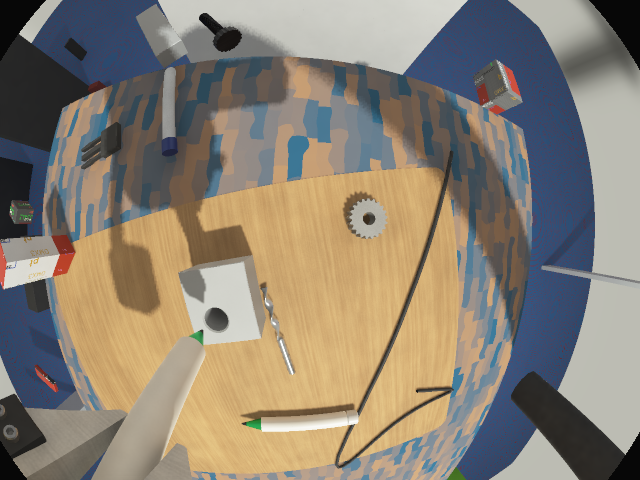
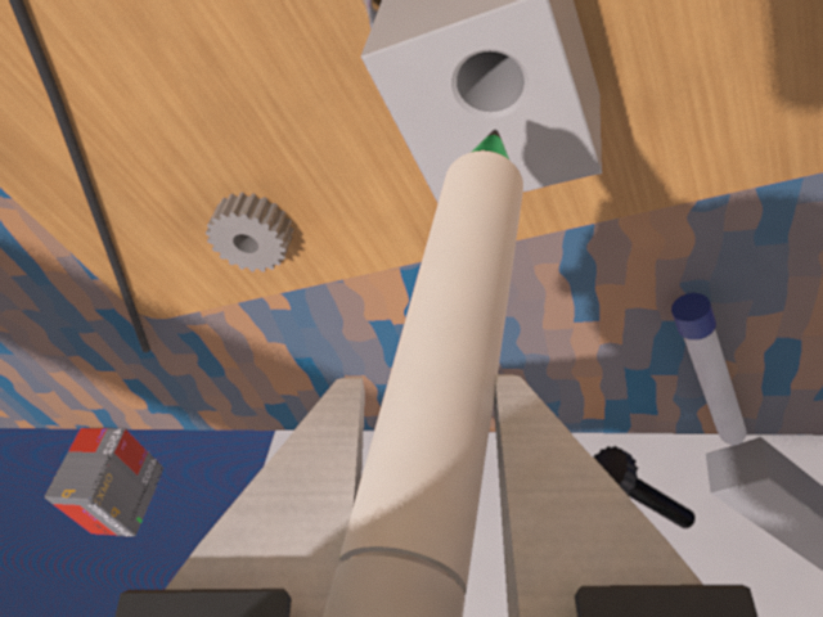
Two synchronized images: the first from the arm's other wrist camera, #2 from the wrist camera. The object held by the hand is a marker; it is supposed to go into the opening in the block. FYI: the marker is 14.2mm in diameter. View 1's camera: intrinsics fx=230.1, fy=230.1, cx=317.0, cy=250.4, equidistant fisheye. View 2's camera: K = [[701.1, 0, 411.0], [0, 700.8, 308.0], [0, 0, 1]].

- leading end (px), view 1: (202, 330)
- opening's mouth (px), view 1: (215, 320)
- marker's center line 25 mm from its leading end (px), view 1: (185, 358)
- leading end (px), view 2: (495, 132)
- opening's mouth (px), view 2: (489, 85)
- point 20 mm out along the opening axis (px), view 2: (481, 141)
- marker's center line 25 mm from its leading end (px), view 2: (479, 207)
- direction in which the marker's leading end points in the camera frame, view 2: [0.19, -0.70, 0.69]
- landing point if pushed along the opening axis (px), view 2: (501, 85)
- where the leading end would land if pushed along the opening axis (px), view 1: (211, 318)

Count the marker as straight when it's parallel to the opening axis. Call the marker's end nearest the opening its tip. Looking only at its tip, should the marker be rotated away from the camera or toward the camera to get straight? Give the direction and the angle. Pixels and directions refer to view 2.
Toward the camera, 4°

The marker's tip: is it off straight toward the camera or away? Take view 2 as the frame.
Away, by 4°.

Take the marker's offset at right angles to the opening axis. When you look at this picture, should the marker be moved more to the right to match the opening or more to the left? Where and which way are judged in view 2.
left

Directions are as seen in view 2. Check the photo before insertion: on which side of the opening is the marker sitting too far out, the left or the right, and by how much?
The right, 2.5 mm

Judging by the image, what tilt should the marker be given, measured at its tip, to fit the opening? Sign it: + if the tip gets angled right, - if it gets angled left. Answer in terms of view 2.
-2°

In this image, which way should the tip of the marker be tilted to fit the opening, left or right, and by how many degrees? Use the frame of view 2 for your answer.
Left, 2 degrees

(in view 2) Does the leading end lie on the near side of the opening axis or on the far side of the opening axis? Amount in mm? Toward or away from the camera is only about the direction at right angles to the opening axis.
0.2 mm to the near side
